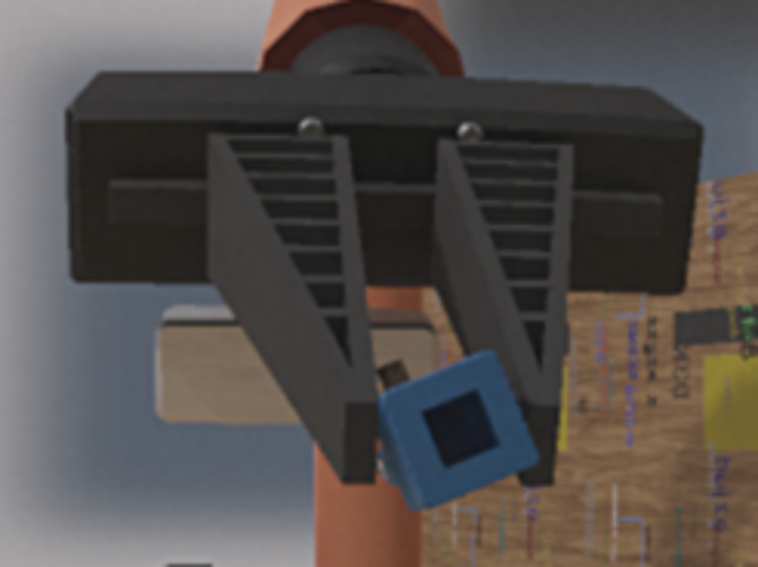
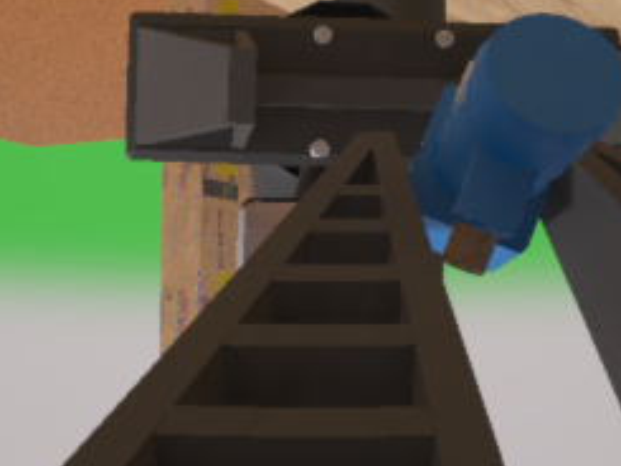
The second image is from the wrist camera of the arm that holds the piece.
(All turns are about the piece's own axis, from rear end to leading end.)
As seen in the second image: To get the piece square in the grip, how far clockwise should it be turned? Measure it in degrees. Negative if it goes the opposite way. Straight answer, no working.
-23
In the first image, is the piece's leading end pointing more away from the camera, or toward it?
Toward
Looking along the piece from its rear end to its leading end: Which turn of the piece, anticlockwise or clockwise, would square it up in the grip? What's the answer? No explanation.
Anticlockwise
